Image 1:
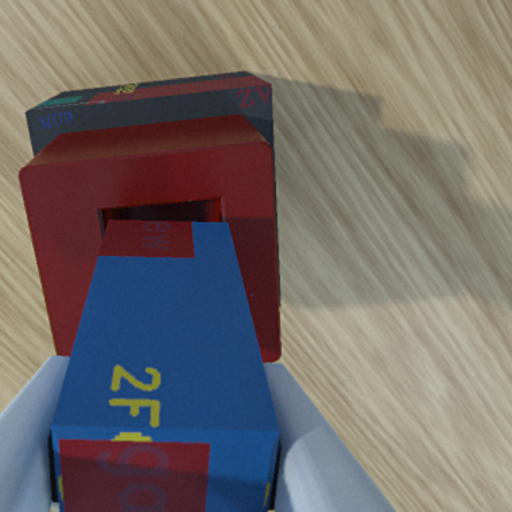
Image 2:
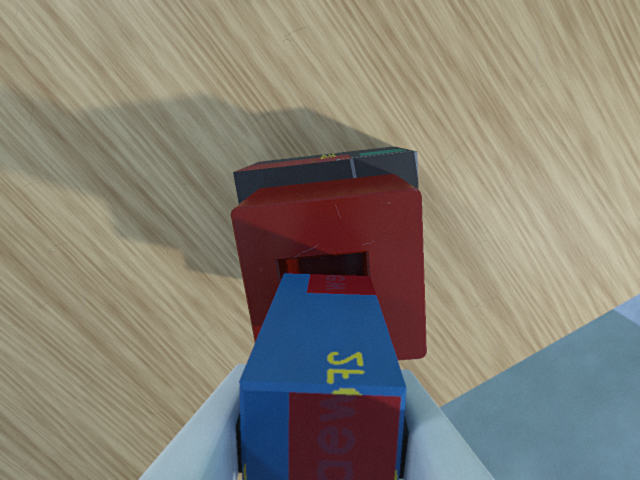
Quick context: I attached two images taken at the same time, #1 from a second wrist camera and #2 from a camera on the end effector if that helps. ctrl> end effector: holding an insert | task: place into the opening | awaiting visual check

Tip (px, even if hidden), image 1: (166, 270)
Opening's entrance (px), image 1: (167, 259)
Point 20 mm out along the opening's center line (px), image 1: (166, 293)
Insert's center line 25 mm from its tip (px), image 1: (166, 326)
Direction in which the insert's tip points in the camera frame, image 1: [0.02, -0.37, 0.93]
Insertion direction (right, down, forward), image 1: [0.02, -0.30, 0.95]
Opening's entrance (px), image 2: (326, 297)
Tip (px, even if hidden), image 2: (325, 313)
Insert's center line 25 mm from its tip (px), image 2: (324, 346)
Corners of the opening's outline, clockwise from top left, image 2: (277, 261), (366, 252), (372, 331), (289, 338)
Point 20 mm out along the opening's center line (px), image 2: (325, 321)
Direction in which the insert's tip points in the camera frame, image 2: [0.03, -0.21, 0.98]
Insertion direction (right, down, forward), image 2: [0.03, -0.28, 0.96]
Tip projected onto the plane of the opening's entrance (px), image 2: (326, 301)
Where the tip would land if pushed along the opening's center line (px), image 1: (167, 254)

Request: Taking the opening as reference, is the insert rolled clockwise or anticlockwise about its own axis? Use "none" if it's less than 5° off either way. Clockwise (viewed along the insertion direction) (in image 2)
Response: Clockwise

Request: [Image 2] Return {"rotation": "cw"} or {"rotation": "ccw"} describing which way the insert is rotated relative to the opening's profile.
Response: {"rotation": "cw"}

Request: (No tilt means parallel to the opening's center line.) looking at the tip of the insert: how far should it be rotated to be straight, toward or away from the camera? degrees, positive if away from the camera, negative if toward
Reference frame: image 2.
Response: -4°

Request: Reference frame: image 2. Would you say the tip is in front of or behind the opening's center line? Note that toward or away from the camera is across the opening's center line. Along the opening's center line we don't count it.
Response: Behind

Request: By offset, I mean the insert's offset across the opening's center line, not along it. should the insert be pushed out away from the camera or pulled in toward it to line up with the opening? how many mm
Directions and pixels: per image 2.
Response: pulled in toward the camera, 2 mm
